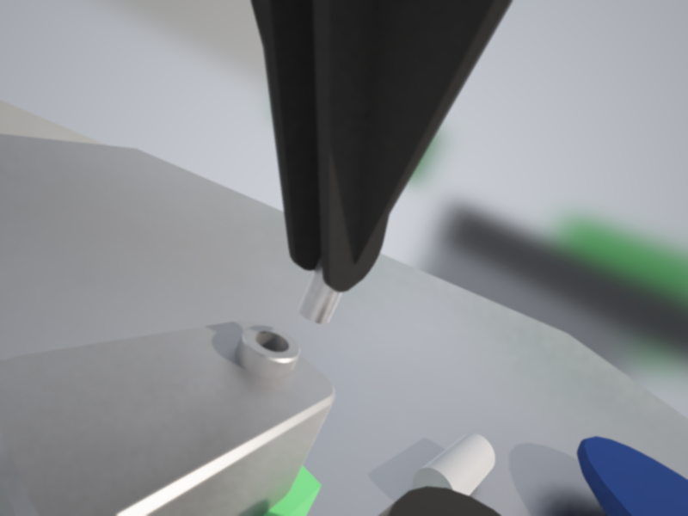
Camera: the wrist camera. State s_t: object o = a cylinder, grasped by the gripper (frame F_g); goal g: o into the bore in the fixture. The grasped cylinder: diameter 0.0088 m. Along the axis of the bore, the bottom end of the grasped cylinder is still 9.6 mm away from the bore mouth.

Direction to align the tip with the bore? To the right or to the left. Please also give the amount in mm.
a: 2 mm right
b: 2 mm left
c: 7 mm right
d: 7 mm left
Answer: d

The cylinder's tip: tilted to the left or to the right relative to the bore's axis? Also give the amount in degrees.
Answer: 0°

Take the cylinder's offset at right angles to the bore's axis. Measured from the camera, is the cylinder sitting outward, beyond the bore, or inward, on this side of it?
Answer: Outward

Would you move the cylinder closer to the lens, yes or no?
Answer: Yes

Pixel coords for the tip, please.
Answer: x=313, y=314

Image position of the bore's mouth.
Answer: x=272, y=341

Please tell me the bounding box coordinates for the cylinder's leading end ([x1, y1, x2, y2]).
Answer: [297, 305, 329, 324]

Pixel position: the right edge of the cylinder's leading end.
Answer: x=328, y=321

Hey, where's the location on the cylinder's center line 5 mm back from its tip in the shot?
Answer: x=320, y=298

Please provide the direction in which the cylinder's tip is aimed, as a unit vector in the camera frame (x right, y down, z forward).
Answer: [-0.41, 0.89, 0.20]

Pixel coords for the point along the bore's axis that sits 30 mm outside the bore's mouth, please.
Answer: x=317, y=236

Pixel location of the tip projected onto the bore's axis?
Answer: x=286, y=309

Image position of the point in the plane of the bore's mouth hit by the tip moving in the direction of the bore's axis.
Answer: x=299, y=345
